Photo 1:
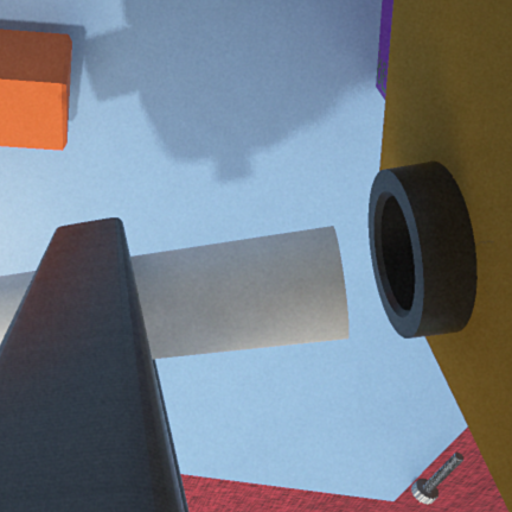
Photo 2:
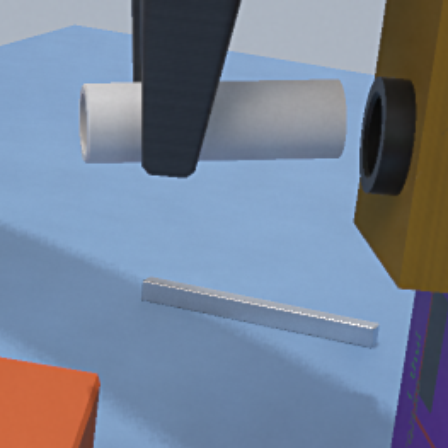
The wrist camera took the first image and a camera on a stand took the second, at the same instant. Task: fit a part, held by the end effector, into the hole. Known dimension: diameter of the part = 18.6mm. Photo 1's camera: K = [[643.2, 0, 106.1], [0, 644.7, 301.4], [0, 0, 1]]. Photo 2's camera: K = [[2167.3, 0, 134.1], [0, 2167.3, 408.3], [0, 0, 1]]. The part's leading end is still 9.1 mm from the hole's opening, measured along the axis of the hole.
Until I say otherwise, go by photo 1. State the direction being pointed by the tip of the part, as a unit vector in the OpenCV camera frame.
[0.95, -0.13, -0.27]
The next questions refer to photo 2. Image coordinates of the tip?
(337, 118)
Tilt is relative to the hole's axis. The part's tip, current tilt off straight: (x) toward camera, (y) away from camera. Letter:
y
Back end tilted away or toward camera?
toward
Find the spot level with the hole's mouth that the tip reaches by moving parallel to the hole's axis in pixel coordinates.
(375, 122)
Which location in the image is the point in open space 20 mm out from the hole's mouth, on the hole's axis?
(289, 127)
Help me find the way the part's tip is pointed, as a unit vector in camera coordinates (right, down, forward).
[0.99, -0.04, 0.14]
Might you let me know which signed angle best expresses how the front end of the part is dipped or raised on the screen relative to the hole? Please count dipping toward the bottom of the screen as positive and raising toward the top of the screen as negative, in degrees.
-6°
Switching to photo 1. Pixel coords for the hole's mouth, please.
(392, 254)
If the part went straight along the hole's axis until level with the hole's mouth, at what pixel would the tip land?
(398, 273)
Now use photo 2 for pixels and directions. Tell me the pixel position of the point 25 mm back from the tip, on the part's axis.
(233, 120)
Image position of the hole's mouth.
(372, 135)
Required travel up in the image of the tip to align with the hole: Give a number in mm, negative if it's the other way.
-3.0
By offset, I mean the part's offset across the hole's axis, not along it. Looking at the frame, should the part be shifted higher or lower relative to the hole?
Lower
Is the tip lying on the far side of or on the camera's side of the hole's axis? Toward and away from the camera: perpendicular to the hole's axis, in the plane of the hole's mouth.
Camera's side
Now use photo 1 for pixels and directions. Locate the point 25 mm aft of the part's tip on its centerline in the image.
(189, 301)
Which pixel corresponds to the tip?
(340, 282)
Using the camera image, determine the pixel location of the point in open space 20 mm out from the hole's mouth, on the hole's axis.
(268, 273)
